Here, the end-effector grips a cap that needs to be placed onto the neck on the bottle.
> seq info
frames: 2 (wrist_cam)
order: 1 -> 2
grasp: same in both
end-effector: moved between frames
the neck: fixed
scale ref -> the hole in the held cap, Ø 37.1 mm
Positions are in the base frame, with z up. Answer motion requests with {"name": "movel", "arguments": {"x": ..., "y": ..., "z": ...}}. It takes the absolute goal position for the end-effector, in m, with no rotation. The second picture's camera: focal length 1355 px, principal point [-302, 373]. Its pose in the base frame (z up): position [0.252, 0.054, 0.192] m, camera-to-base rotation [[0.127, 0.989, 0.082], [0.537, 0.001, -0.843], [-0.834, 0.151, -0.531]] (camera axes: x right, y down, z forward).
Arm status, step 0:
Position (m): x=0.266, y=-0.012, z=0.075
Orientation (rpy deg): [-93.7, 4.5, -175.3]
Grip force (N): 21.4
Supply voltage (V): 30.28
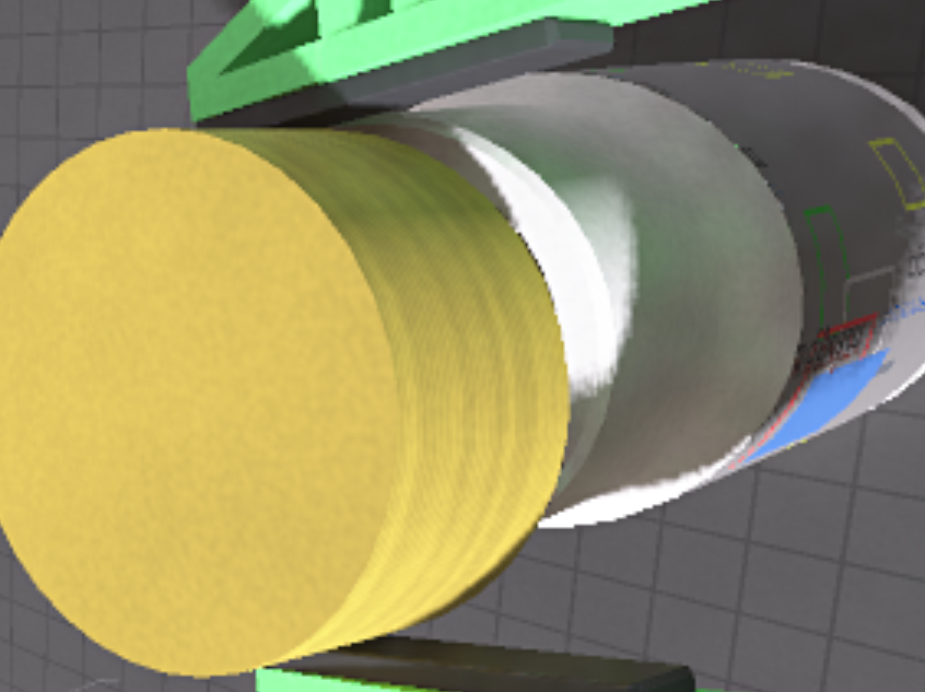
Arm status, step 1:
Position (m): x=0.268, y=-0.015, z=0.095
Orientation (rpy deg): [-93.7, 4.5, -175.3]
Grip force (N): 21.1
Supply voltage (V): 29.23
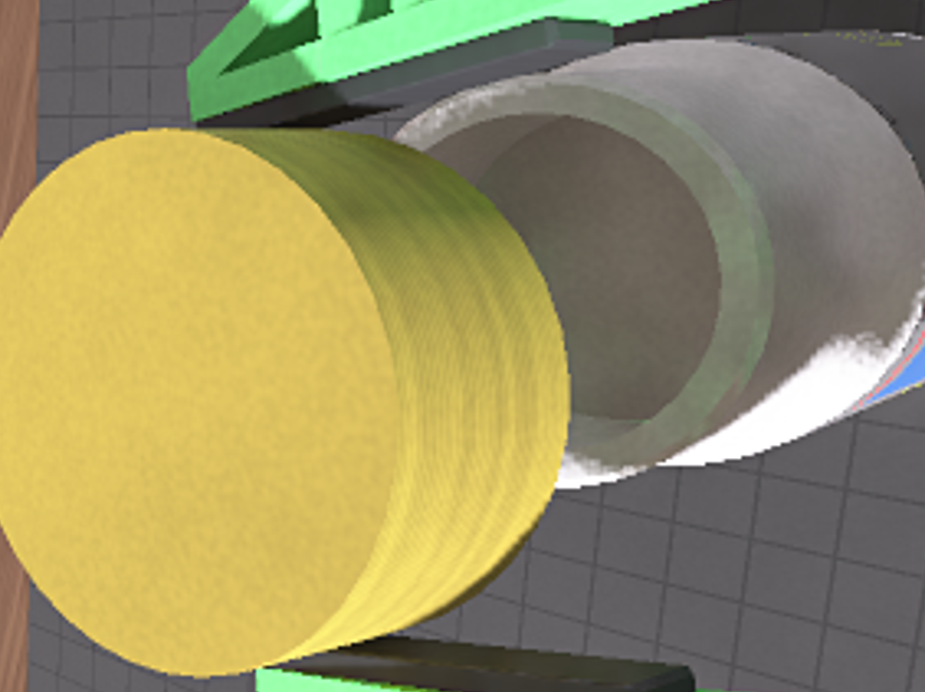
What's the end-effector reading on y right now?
-0.015 m
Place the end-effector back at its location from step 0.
{"name": "movel", "arguments": {"x": 0.266, "y": -0.012, "z": 0.075}}
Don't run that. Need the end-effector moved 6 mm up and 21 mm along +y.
{"name": "movel", "arguments": {"x": 0.268, "y": 0.006, "z": 0.101}}
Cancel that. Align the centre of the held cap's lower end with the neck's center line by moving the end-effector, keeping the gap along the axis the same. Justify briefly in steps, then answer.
Now at x=0.268, y=-0.015, z=0.095
Move by x=-0.005, y=0.005, z=0.000
x: 0.268 - 0.005 = 0.263
y: -0.015 + 0.005 = -0.010
z: 0.095 + 0.000 = 0.095
So: {"name": "movel", "arguments": {"x": 0.263, "y": -0.010, "z": 0.095}}
